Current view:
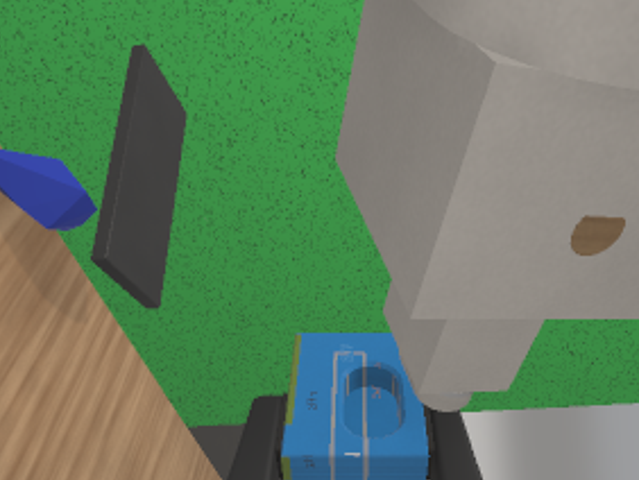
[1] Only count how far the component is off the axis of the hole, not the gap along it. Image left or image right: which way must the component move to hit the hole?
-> Image left

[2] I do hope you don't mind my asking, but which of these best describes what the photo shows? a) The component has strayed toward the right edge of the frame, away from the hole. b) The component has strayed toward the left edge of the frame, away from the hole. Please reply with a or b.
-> a

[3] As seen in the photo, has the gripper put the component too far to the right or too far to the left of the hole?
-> It has put it too far to the right.

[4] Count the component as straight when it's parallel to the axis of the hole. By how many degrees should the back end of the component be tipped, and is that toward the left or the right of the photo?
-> 11°, toward the left.

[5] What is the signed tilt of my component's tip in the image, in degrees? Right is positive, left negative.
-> -11°

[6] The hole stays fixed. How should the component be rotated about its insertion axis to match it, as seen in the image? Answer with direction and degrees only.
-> clockwise 14 degrees

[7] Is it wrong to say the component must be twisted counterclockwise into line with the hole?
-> Yes

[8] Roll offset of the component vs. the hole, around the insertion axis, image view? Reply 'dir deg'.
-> ccw 14
